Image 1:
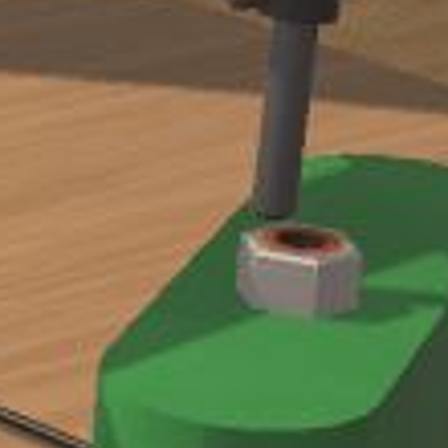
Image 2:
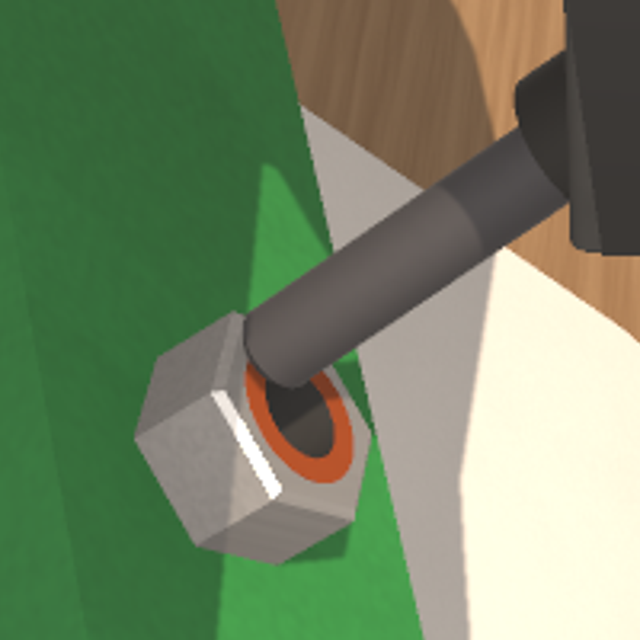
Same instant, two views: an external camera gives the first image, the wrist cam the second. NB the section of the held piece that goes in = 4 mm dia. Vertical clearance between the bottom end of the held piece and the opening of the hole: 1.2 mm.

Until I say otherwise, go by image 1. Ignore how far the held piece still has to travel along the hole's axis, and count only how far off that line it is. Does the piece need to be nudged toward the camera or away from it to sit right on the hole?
Toward it
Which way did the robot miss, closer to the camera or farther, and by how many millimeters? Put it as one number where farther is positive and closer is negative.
+2.2 mm
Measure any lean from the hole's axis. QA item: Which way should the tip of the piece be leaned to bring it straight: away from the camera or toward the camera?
The tip should be leaned 3° away from the camera.
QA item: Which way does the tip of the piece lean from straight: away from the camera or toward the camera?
The tip leans 3° toward the camera.
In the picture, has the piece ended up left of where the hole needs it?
Yes
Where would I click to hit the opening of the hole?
(301, 240)
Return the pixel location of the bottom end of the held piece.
(272, 216)
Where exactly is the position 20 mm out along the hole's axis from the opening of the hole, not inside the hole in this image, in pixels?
(324, 17)
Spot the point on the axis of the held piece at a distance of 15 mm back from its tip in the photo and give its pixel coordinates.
(293, 48)
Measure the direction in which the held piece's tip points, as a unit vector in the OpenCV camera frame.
[-0.12, 0.99, 0.13]
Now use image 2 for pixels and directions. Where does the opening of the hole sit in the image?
(299, 412)
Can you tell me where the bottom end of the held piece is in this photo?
(265, 355)
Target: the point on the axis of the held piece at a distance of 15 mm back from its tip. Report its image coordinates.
(516, 182)
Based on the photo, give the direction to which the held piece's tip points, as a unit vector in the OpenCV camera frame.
[-0.77, 0.54, 0.34]
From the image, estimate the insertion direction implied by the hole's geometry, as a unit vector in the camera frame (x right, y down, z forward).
[-0.78, 0.49, 0.38]
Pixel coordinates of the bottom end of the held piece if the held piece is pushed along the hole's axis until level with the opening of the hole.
(245, 367)
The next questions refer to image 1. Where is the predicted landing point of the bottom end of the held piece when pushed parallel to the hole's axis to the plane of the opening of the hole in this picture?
(271, 229)
